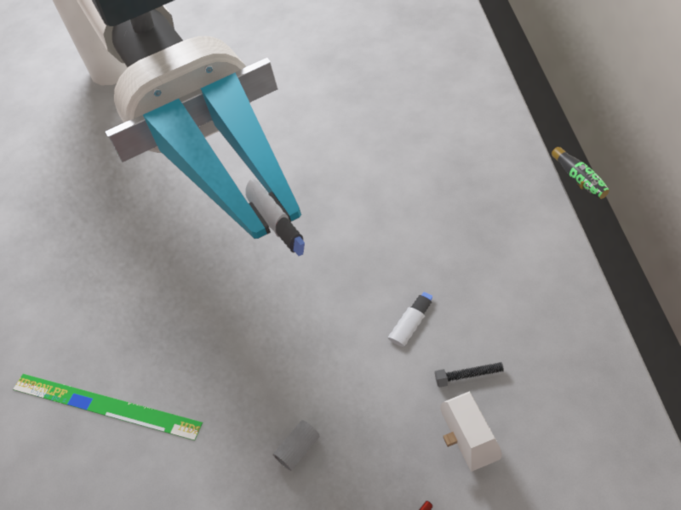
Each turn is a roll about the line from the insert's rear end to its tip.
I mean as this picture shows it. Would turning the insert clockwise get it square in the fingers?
no
